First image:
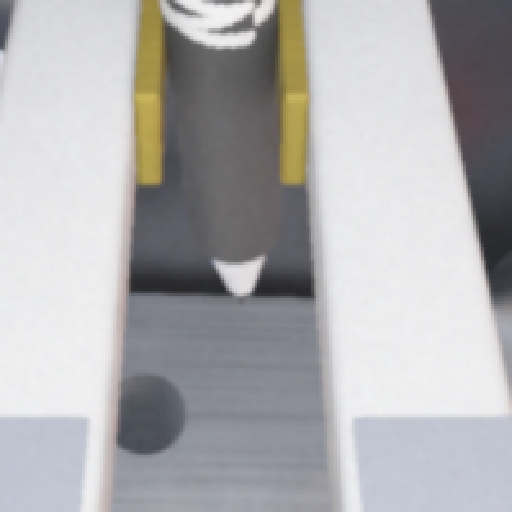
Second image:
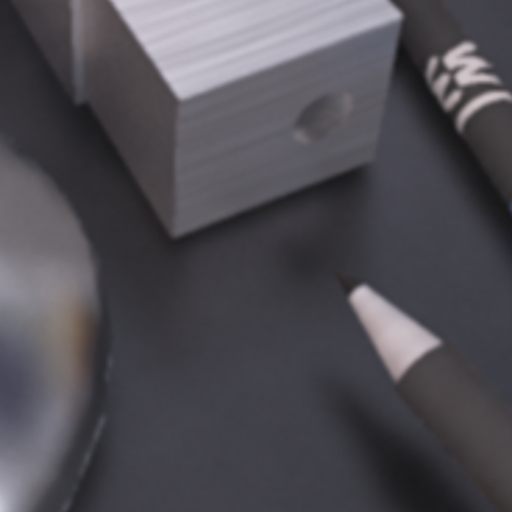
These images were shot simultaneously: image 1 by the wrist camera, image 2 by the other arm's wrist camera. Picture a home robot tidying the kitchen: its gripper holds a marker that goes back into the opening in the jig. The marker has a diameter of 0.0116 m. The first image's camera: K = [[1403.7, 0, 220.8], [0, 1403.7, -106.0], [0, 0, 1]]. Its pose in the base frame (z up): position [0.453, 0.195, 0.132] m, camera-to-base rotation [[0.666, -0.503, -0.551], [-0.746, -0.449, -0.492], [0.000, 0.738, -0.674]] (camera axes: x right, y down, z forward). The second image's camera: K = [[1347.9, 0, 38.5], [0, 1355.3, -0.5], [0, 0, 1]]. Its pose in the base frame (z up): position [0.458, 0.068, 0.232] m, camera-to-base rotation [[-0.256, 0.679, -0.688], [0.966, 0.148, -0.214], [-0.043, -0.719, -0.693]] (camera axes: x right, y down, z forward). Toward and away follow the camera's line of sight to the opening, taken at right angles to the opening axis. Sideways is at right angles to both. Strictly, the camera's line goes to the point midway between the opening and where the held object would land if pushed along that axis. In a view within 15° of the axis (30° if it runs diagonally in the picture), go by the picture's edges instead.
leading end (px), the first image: (242, 300)
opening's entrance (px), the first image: (145, 413)
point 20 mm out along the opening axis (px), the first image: (148, 354)
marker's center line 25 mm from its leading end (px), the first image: (234, 206)
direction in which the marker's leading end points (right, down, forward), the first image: [0.05, 0.67, 0.74]
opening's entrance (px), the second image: (322, 117)
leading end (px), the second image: (337, 270)
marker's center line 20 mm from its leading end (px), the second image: (419, 362)
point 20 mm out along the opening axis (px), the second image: (387, 199)
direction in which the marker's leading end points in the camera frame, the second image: [-0.50, -0.59, 0.64]
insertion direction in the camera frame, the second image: [-0.40, -0.63, 0.67]
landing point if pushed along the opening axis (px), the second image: (259, 160)
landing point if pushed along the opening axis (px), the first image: (229, 379)

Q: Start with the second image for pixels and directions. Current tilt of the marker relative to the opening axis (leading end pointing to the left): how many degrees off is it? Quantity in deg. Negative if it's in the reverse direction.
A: 6

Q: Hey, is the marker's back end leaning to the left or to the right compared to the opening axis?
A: right

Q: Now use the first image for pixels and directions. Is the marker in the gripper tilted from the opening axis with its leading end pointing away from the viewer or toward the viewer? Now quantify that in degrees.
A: 1° away

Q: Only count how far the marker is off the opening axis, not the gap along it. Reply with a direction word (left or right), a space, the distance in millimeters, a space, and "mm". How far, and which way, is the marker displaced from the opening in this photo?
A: right 11.8 mm
